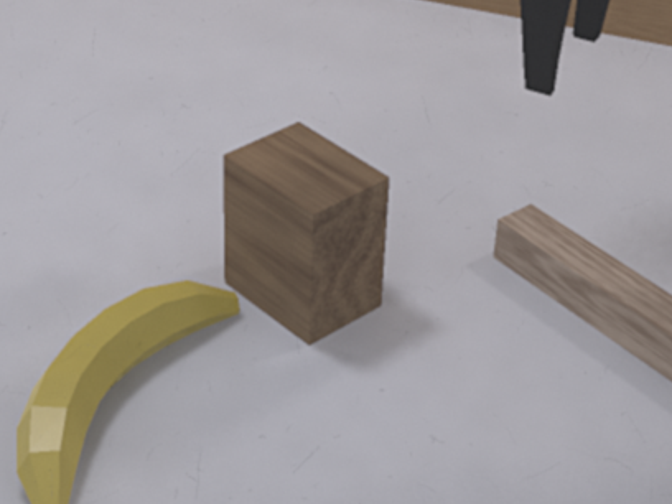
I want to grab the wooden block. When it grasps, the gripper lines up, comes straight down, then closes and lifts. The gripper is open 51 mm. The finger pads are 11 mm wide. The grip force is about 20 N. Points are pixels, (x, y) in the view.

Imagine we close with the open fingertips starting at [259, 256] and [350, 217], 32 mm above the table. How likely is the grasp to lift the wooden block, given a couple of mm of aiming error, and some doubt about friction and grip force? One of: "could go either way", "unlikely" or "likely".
likely
